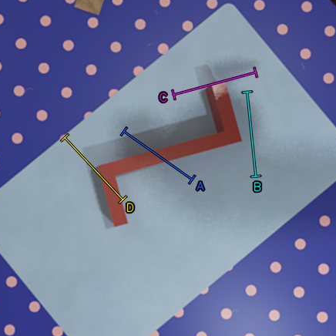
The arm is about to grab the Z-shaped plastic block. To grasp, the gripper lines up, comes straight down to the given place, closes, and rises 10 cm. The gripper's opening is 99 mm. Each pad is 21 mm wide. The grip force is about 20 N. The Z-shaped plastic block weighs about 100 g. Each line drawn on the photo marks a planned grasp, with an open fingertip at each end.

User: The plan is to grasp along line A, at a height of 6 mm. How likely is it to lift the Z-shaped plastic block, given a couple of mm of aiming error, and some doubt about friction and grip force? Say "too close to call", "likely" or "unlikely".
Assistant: likely
